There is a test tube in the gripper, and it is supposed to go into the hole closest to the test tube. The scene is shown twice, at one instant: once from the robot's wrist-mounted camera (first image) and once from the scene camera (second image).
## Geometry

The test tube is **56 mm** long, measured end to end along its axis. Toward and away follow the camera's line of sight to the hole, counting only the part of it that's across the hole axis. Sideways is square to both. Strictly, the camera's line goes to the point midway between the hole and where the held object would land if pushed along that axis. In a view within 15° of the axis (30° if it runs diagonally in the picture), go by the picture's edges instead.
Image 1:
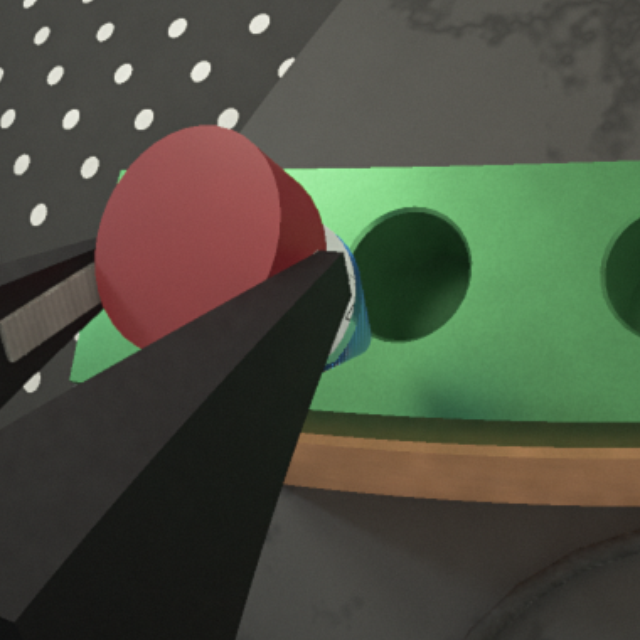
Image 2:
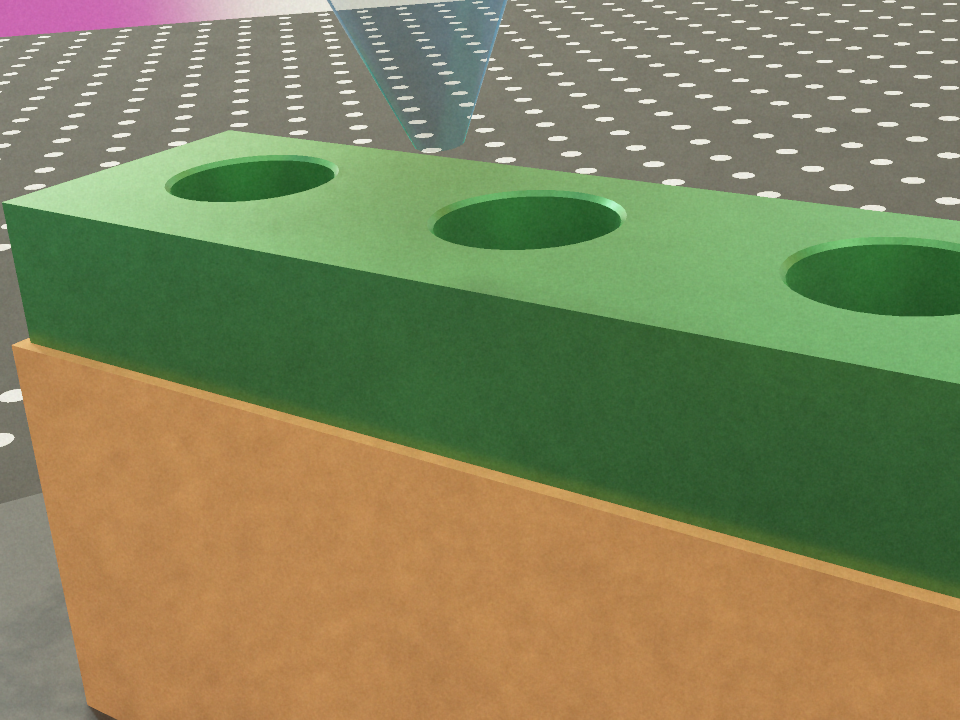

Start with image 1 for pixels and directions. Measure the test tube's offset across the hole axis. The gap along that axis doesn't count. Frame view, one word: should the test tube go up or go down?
up
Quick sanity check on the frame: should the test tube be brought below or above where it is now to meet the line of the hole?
Above
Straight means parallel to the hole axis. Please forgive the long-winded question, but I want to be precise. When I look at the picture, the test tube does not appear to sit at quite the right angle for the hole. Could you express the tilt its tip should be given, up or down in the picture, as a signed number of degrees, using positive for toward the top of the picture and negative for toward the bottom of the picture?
-4°
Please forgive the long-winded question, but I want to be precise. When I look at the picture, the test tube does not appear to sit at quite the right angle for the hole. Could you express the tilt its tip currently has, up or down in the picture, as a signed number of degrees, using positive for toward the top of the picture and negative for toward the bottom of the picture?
+4°
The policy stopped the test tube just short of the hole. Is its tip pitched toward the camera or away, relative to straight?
Its tip is pitched away from the camera.
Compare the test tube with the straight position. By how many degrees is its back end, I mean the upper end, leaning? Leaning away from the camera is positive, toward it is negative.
-2°
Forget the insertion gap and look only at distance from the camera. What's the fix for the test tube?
Move it away from the camera.
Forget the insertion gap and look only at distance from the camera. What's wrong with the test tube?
Too close to the camera.
